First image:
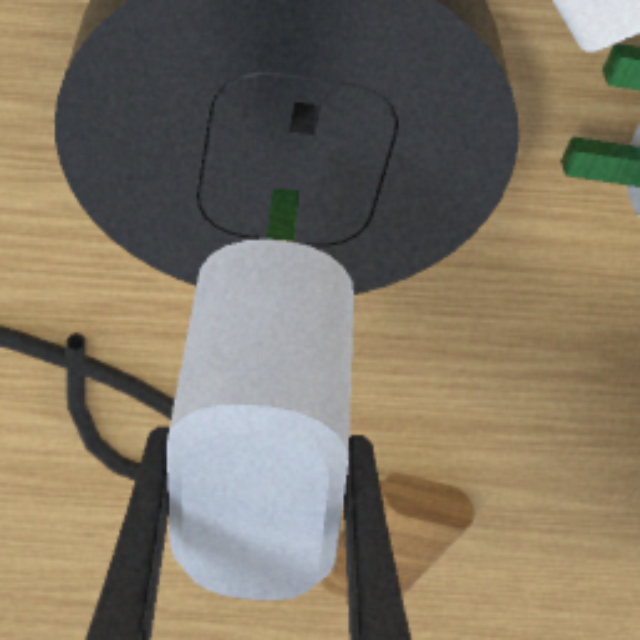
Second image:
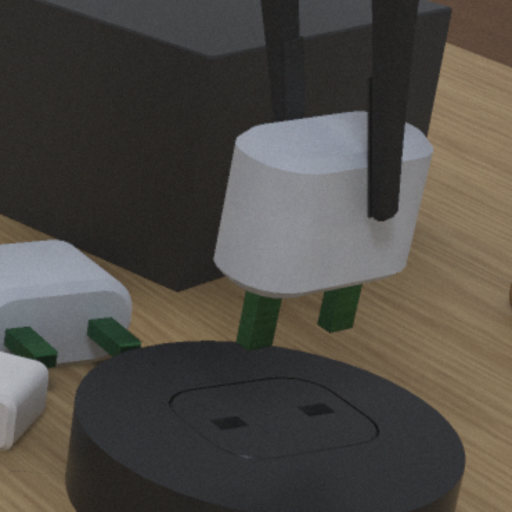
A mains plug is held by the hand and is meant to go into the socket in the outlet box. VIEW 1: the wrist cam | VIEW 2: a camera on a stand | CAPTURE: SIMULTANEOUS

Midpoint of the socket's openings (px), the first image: (294, 164)
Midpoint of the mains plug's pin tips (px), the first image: (282, 250)
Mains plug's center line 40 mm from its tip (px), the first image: (256, 489)
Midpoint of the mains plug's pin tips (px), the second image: (294, 336)
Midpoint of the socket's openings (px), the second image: (273, 416)
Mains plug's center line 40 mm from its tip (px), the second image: (333, 155)
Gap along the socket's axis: 19 mm
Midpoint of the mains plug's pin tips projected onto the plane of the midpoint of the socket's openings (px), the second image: (280, 419)
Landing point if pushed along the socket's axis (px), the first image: (285, 166)

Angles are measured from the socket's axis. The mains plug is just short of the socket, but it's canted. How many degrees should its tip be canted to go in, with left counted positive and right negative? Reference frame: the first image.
+3.1°

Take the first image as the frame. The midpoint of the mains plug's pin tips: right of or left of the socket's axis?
Left

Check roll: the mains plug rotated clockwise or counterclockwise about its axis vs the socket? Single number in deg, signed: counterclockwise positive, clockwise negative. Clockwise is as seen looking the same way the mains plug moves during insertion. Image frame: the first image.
6.6

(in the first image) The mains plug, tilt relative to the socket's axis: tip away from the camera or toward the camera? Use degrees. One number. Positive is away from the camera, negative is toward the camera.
0.7

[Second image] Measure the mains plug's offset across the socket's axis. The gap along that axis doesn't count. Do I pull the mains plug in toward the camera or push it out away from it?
Push it out away from the camera, 1 mm.

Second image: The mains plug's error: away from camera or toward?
Toward the camera.
